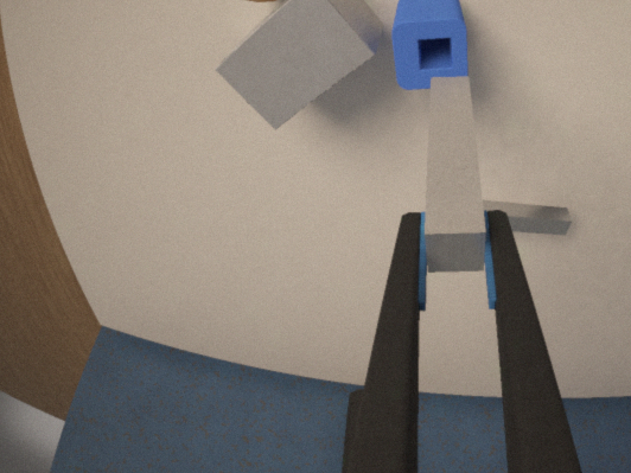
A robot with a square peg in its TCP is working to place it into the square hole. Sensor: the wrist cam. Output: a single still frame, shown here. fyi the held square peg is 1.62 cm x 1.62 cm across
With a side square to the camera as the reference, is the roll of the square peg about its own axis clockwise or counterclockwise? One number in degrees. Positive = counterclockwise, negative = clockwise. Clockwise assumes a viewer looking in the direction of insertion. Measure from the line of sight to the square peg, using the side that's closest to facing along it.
-1
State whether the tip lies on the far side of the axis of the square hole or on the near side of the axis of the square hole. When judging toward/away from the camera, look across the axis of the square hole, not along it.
Far side
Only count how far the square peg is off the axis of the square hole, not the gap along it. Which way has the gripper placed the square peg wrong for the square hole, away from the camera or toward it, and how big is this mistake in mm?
Away from the camera, 4.3 mm.
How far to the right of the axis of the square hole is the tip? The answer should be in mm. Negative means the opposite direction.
5.2
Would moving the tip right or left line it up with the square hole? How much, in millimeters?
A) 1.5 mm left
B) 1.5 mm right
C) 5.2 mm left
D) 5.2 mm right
C
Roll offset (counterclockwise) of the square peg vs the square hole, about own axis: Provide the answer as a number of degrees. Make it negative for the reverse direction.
-2
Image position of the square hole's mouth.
[435, 54]
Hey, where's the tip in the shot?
[450, 93]
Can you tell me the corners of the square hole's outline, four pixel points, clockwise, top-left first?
[418, 40], [451, 38], [452, 67], [420, 70]
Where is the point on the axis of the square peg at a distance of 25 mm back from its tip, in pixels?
[451, 123]
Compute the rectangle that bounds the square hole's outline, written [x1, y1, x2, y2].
[418, 38, 452, 70]
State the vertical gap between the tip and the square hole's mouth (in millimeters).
35.6
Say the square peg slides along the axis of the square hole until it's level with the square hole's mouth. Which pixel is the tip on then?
[446, 61]
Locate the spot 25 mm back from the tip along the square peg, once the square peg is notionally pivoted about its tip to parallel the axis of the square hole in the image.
[453, 122]
